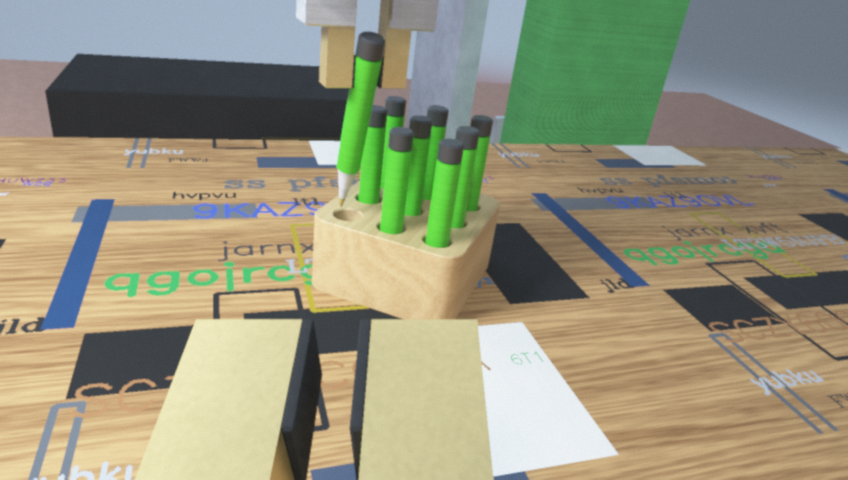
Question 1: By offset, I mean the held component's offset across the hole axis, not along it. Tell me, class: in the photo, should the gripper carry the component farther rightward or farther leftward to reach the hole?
It should carry it farther rightward.

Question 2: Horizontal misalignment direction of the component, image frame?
left

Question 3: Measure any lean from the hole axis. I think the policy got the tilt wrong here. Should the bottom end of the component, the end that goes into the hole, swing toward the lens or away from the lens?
toward

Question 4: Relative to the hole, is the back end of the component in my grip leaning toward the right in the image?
Yes
